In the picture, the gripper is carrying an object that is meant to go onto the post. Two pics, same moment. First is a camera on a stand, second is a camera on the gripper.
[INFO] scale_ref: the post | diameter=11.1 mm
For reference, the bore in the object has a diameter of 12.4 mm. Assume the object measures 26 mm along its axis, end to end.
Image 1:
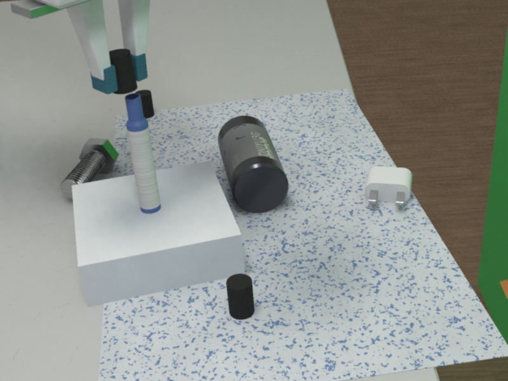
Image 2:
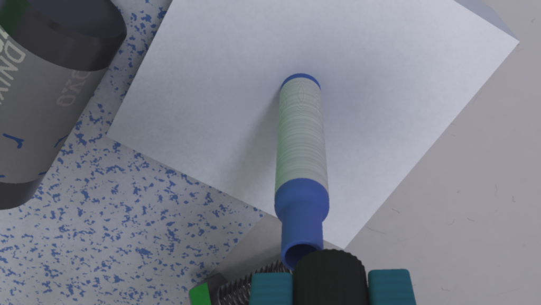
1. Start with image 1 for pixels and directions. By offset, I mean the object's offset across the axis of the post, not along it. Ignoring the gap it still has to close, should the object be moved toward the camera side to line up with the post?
No
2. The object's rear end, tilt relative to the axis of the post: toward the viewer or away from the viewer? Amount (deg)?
Away, 3°
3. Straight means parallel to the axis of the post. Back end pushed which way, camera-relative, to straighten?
Toward the camera.
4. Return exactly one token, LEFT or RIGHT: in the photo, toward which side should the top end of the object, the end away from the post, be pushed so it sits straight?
RIGHT
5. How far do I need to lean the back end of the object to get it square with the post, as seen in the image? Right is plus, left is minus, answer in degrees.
2°
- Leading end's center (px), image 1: (124, 89)
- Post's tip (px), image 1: (132, 96)
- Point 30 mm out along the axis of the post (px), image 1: (126, 55)
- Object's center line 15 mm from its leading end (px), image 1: (120, 68)
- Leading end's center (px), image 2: (328, 274)
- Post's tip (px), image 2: (302, 257)
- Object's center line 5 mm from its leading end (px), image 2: (330, 290)
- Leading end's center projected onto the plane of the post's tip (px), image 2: (327, 252)
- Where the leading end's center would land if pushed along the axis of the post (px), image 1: (126, 99)
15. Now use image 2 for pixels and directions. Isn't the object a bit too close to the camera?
Yes
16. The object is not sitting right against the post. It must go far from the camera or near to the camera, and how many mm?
Far from the camera, by 1.3 mm.
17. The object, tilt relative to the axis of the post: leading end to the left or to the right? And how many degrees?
0°
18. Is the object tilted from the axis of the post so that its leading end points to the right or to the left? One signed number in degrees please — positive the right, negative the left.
0
